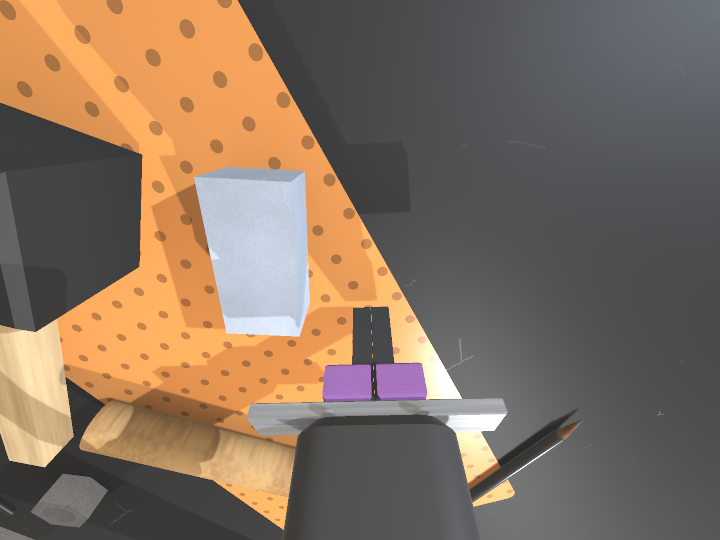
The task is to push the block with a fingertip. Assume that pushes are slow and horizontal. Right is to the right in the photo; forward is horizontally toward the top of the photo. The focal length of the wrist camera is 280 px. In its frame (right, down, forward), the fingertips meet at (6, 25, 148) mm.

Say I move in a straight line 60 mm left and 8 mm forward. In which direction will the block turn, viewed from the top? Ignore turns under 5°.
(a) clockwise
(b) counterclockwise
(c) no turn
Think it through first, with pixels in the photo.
The push goes from (371, 317) to (256, 304).
In the photo, it goes mostly left.
The center of mass is at (264, 254).
The push's line passes below the center of mass.
Pushing left, below the center of mass, turns it clockwise.
Answer: a

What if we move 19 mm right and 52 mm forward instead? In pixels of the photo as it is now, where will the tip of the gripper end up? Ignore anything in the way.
(415, 221)
